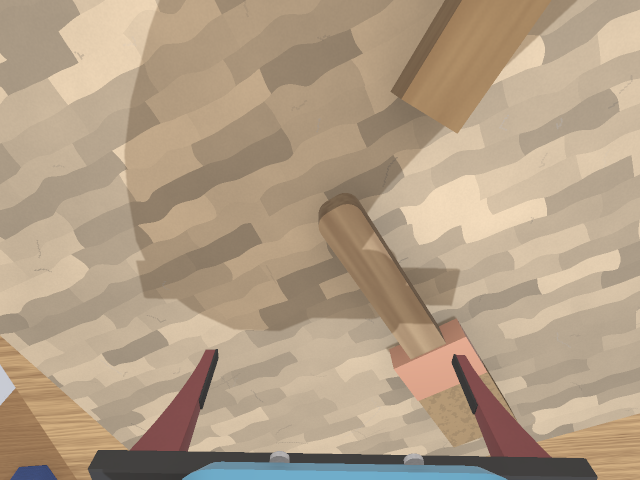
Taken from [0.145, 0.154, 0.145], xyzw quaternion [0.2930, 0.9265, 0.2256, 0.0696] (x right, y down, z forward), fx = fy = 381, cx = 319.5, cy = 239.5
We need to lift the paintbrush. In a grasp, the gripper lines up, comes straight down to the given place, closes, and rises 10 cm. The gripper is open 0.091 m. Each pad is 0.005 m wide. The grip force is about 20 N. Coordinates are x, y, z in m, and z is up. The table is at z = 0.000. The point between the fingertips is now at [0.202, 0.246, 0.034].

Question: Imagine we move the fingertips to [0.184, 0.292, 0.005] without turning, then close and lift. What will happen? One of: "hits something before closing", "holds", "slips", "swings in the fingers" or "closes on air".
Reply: holds

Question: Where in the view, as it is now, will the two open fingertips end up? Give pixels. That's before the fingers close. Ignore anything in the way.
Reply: [323, 353] and [508, 357]

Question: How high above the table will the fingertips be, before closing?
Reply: 0.005 m
